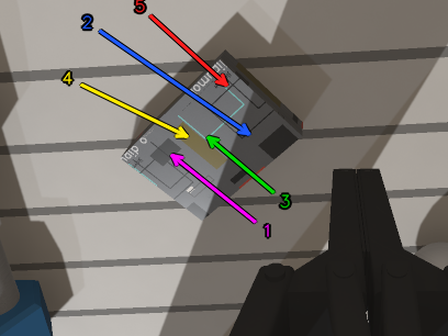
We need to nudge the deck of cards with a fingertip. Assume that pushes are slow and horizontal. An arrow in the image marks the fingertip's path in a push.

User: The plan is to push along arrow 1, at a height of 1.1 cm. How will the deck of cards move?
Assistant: It slides, and turns clockwise by about 45° (seen from above).
